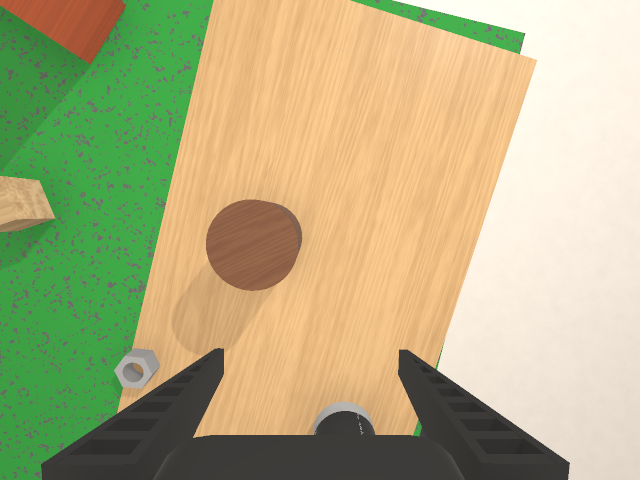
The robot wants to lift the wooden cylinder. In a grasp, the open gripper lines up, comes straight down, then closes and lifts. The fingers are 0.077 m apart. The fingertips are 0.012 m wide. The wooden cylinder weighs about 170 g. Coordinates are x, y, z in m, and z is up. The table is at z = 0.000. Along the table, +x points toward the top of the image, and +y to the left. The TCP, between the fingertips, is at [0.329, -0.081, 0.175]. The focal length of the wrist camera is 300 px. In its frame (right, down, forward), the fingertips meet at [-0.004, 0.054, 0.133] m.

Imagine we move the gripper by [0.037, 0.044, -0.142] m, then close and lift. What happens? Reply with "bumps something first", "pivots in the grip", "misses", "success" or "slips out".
success

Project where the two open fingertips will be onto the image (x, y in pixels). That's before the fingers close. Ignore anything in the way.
[220, 243] and [306, 244]

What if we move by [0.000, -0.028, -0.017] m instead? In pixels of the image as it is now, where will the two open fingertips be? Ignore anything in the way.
[290, 343] and [444, 344]
